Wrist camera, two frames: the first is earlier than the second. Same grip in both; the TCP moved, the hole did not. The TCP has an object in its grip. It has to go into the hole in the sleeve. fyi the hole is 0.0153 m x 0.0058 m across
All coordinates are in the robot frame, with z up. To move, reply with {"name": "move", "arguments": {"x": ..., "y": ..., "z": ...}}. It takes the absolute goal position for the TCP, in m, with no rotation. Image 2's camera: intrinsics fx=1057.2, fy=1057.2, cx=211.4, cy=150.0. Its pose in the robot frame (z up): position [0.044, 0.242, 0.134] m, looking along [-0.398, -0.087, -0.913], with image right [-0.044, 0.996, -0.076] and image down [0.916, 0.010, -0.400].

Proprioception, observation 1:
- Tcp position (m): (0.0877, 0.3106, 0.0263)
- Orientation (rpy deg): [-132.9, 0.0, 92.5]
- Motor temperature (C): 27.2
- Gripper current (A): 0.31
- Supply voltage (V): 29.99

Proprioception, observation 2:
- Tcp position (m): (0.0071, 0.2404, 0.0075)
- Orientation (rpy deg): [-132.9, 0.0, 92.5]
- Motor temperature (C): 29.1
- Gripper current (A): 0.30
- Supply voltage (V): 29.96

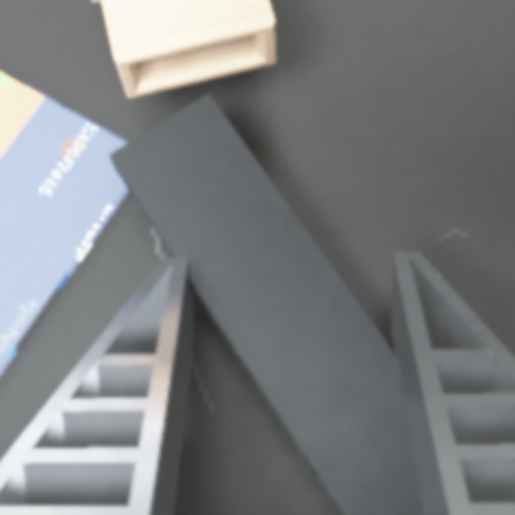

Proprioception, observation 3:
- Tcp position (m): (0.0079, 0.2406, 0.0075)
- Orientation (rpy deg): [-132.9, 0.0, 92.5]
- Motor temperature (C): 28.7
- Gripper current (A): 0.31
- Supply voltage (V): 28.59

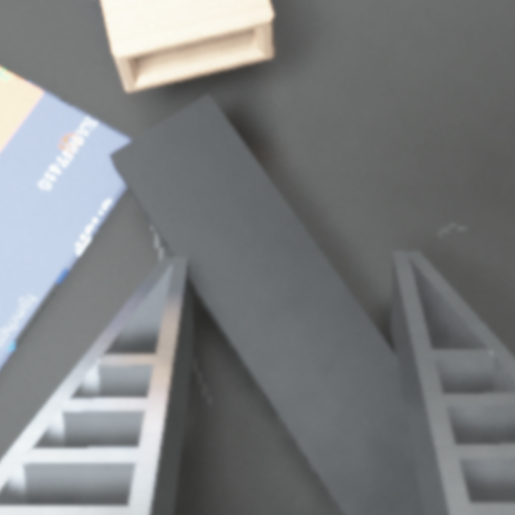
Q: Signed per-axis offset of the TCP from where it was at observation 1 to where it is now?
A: (-0.0798, -0.0700, -0.0188)
